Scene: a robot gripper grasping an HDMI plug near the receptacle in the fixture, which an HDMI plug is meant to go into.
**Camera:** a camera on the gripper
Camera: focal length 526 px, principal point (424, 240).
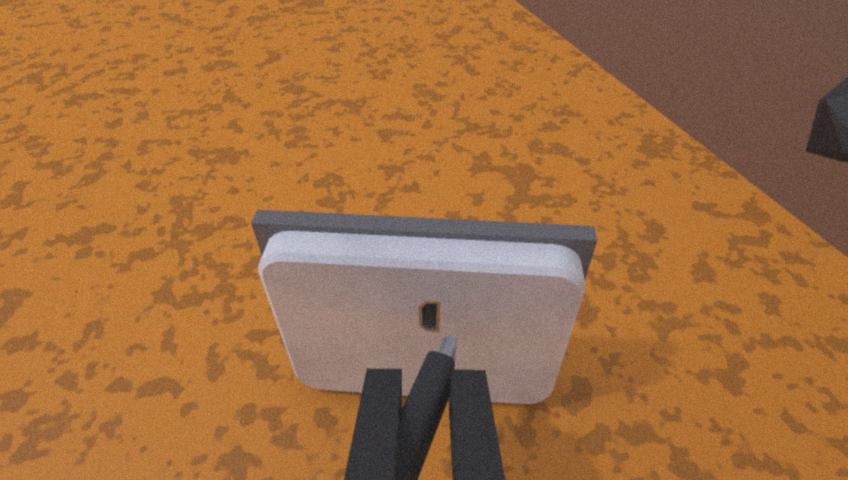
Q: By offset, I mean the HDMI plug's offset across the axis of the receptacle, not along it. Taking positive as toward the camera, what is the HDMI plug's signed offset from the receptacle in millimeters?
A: -2 mm
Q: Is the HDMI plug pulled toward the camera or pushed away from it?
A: pushed
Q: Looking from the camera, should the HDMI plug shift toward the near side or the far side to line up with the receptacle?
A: Near side
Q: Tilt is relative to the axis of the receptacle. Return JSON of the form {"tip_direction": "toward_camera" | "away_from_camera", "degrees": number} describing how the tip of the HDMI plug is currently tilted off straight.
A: {"tip_direction": "away_from_camera", "degrees": 6}
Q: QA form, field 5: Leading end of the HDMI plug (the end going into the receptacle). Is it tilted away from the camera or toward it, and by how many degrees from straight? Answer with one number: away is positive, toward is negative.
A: 6°
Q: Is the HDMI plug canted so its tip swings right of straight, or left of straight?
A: Right
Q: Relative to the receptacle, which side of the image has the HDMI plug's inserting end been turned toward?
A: Right
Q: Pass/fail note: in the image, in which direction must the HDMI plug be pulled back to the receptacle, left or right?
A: Left
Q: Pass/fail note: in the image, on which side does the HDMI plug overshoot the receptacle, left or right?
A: Right
